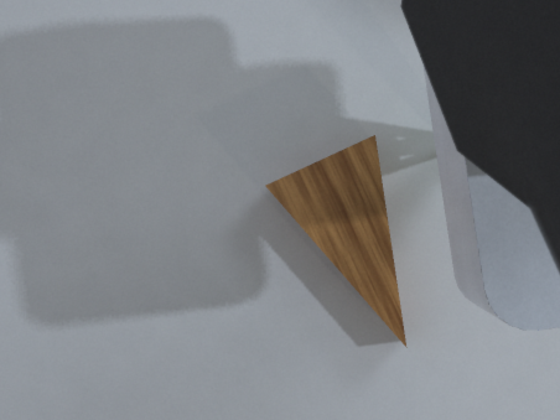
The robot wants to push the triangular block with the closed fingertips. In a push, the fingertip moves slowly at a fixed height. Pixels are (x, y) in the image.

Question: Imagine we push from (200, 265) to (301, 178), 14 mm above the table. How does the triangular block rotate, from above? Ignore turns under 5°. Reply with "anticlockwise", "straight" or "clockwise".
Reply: clockwise
